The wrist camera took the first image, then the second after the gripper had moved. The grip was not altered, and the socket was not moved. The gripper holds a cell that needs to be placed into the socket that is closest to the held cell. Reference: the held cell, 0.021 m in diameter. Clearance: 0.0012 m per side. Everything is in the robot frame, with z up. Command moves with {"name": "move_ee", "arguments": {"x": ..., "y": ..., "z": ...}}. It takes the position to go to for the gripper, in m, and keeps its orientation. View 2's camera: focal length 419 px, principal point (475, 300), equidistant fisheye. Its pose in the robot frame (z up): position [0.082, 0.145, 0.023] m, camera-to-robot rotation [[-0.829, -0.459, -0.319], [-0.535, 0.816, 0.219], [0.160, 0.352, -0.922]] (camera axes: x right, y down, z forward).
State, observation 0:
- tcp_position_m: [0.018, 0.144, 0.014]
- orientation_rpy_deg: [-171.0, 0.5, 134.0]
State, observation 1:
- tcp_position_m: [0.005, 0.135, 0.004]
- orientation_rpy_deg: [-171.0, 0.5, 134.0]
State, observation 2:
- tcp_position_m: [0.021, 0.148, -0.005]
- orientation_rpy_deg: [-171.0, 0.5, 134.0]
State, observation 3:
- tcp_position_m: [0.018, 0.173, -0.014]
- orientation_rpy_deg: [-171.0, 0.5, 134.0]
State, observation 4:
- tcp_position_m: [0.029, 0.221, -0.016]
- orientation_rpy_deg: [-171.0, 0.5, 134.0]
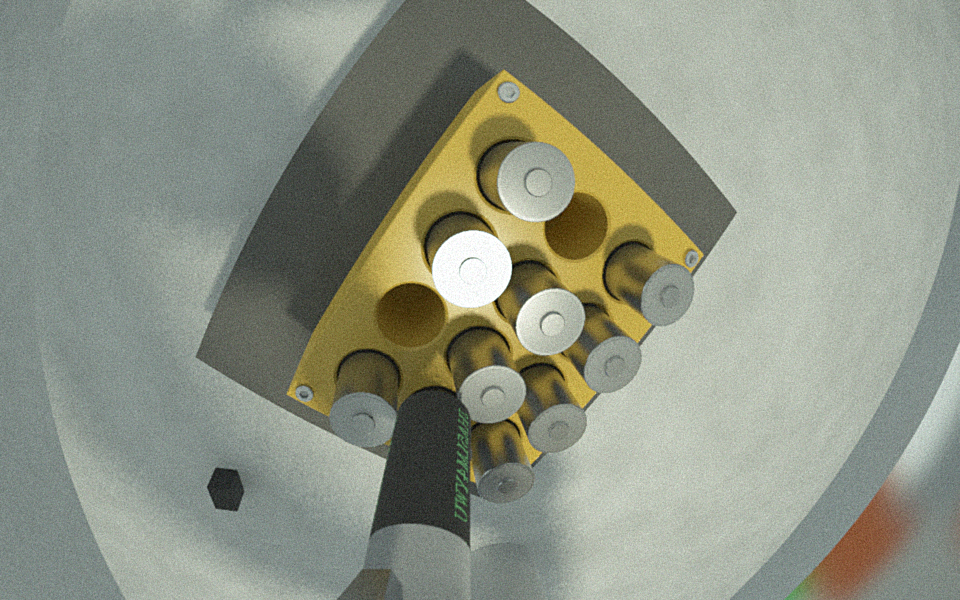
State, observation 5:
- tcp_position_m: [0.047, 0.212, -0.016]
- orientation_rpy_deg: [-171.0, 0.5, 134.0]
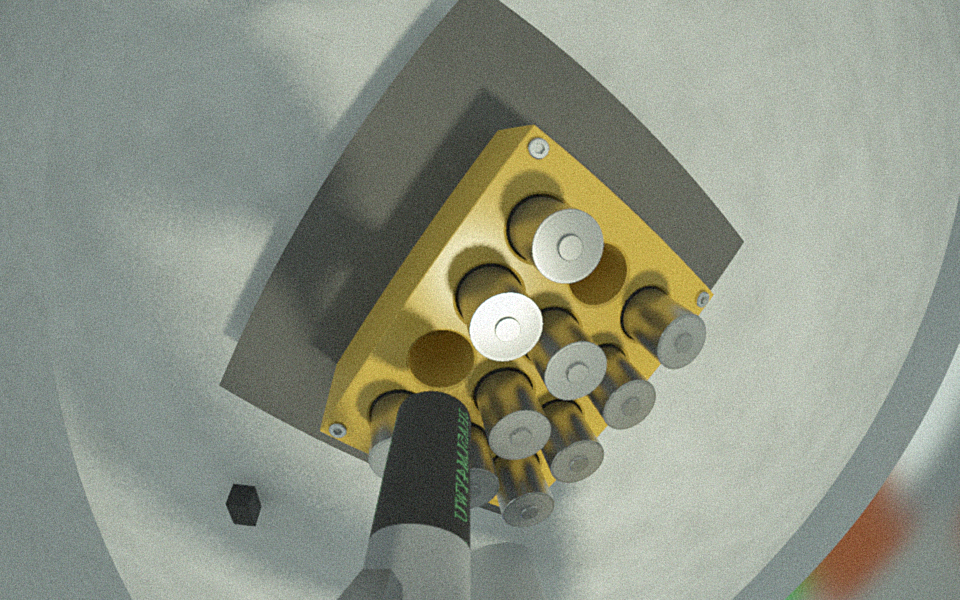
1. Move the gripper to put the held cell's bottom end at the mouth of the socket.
{"name": "move_ee", "arguments": {"x": 0.043, "y": 0.208, "z": -0.048}}
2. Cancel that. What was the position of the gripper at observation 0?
[0.018, 0.144, 0.014]
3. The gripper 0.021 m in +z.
{"name": "move_ee", "arguments": {"x": 0.047, "y": 0.212, "z": 0.005}}
